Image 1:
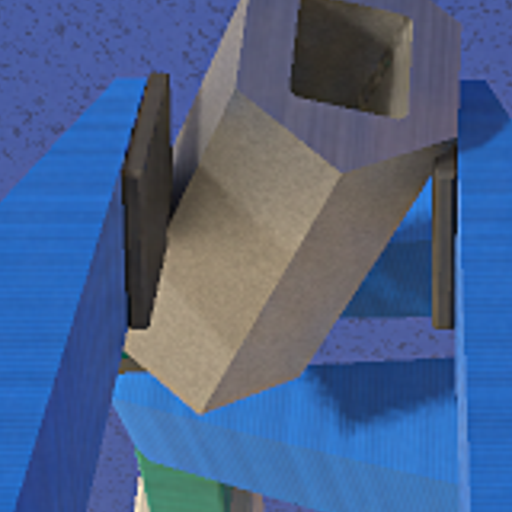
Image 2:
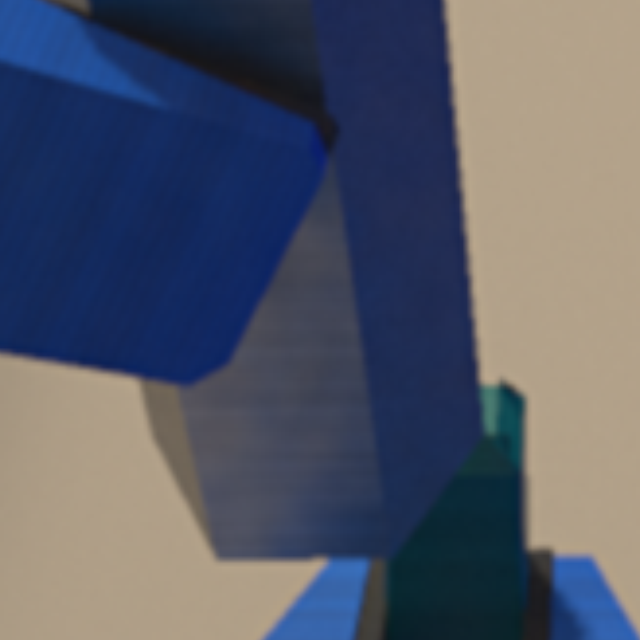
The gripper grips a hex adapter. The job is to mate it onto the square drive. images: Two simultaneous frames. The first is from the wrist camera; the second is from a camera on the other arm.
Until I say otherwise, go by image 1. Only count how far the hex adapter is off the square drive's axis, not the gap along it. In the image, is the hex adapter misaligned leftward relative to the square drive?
No
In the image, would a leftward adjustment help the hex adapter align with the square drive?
Yes
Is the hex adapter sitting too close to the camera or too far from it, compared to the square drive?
Too close
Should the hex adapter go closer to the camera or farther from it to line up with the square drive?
Farther
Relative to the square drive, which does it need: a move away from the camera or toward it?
away
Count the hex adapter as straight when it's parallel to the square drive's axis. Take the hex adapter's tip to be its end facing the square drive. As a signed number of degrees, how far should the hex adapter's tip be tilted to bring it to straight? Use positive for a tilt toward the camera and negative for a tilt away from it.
+6°
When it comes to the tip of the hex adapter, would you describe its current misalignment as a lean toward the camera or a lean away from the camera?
Away
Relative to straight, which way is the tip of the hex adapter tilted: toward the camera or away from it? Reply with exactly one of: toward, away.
away
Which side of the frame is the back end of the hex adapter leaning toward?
Right
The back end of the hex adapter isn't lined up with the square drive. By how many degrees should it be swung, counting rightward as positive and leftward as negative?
-17°
